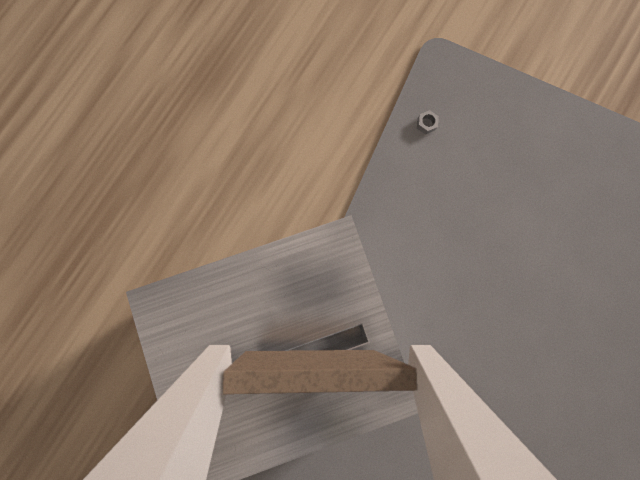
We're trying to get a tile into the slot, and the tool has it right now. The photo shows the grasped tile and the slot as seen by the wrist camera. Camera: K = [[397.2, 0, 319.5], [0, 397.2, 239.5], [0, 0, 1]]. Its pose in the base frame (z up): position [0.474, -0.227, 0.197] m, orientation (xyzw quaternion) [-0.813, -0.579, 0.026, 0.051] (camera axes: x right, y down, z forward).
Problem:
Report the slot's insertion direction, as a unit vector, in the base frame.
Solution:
[0.00, 0.00, -1.00]
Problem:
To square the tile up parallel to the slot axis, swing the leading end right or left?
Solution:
right
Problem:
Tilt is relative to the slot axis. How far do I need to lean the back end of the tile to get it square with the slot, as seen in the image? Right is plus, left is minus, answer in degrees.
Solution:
-4°
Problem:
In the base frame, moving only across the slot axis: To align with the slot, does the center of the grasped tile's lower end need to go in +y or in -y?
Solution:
-y
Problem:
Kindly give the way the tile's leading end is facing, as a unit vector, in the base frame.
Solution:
[0.05, -0.08, -1.00]
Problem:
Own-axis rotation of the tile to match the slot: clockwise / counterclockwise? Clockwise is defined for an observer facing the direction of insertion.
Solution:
counterclockwise
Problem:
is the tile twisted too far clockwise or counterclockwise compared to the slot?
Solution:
clockwise
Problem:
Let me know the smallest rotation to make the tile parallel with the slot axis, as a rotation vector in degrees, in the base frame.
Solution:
[5, 3, 0]
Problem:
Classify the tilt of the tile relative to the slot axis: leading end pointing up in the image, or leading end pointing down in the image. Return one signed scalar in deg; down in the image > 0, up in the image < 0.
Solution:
4
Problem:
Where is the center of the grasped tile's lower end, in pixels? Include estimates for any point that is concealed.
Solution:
(310, 357)
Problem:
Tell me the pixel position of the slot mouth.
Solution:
(307, 353)
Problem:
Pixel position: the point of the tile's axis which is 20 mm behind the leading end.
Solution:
(314, 365)
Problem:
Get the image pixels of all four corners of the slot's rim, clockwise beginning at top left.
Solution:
(245, 365), (362, 324), (368, 342), (251, 383)
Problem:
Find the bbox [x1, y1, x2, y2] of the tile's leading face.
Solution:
[245, 349, 373, 366]
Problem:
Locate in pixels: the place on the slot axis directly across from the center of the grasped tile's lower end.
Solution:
(307, 359)
